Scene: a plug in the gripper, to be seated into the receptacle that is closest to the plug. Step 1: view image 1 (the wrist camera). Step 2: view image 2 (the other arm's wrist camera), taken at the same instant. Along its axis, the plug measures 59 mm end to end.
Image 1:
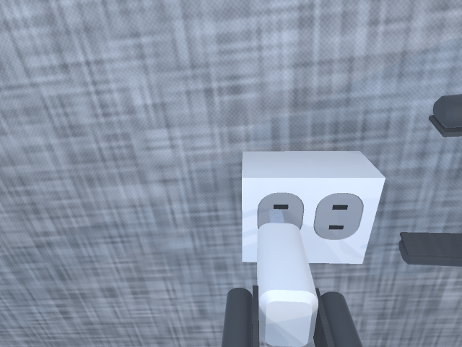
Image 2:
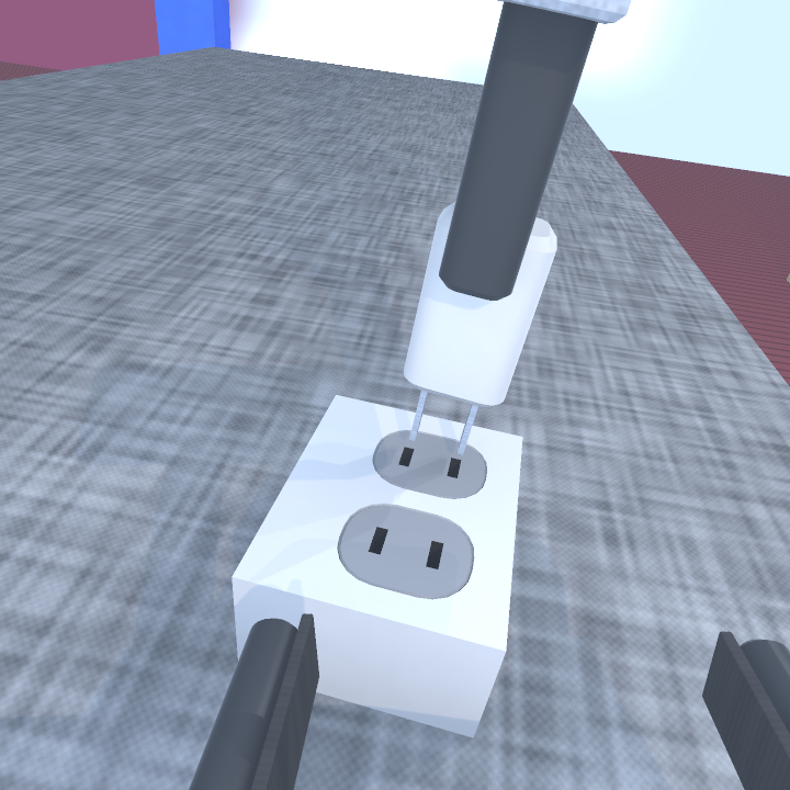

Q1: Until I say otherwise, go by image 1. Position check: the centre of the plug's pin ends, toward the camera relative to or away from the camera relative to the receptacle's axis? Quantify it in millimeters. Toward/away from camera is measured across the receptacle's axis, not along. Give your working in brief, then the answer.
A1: Image 1: tip at (274, 221), receptacle at (280, 217)
Image 2: tip at (437, 441), receptacle at (430, 462)
Let g be the gap along the axis, d the offset away from image 1's camera, and s the offset to the right in image 1
s ≈ -3.0 mm
In image 1 it looks 1.8 mm out along the axis: 0.59 g + 0.8 d + 0.01 s = 1.8
In image 2 it looks 5.6 mm out along the axis: 0.76 g - 0.09 d - 0.64 s = 5.6
Solving: g = 4.7 mm, d = -1.2 mm
Answer: 1.2 mm toward

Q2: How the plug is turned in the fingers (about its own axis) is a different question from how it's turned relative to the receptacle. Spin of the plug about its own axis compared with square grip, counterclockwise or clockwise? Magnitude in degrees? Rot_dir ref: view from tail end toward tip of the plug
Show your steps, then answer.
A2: Across its tip, its midline runs from (268, 221) to (281, 221)
Square in the fingers, that would run from (268, 221) to (281, 221)
So it's rolled about 0°
Answer: 0°

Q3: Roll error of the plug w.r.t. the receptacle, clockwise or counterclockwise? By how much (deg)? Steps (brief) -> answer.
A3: Across its tip, its midline runs from (268, 221) to (281, 221)
Matched to the receptacle, that would run from (268, 221) to (281, 221)
So it's rolled about 0°
Answer: 0°

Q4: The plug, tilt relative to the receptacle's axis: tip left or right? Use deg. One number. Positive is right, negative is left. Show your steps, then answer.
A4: Tip at (274, 221)
50 mm back along its center line: (284, 301)
If it were straight, that would be at (287, 308)
The difference has a component of 1.9 px left
At about 2.92 px/mm, that's 1.9 / 2.92 = 0.7 mm
Its tail end leans asin(0.7 / 50) = 1° that way, so its tip points right
Answer: 1

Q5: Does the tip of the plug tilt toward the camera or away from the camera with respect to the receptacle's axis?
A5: Away

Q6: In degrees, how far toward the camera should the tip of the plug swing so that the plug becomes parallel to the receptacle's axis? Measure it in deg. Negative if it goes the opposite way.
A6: 4
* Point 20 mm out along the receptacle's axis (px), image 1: (284, 242)
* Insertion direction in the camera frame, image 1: [0.05, -0.47, 0.88]
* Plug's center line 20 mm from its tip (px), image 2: (455, 377)
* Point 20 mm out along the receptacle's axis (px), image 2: (442, 399)
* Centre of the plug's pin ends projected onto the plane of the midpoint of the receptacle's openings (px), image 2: (434, 455)
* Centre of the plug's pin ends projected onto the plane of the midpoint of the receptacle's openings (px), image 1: (274, 216)

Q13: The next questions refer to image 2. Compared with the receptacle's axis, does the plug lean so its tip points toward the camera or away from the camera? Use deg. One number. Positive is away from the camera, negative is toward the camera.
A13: -1
